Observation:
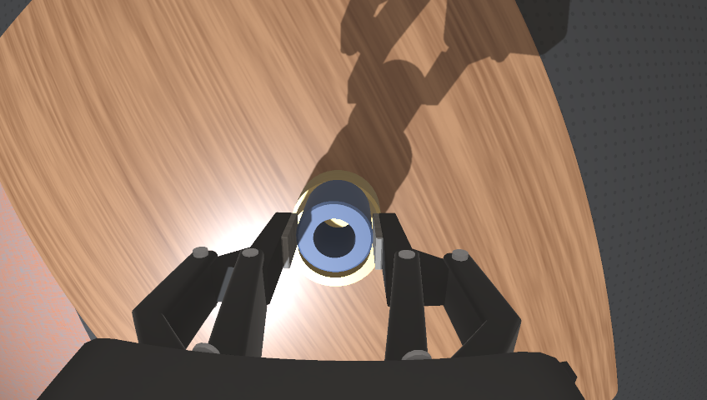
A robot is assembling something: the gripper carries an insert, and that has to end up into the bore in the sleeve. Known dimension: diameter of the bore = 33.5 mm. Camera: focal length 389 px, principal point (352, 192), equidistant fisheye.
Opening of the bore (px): (334, 245)
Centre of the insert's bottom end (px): (337, 211)
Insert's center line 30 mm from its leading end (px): (334, 238)
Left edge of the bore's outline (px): (297, 240)
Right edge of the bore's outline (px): (370, 249)
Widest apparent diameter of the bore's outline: 74 px
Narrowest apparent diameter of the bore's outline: 67 px
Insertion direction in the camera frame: [0.00, -0.28, 0.96]
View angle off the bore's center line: 24°
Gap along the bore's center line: 0.2 mm
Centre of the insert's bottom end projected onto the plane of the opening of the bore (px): (337, 210)
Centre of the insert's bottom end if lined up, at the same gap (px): (334, 245)

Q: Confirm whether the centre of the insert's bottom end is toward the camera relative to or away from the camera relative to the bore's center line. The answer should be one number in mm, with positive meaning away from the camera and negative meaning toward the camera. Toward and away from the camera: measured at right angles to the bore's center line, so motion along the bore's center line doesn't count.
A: -16.7

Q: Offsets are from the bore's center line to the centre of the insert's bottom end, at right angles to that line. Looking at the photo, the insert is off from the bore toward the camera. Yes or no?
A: Yes
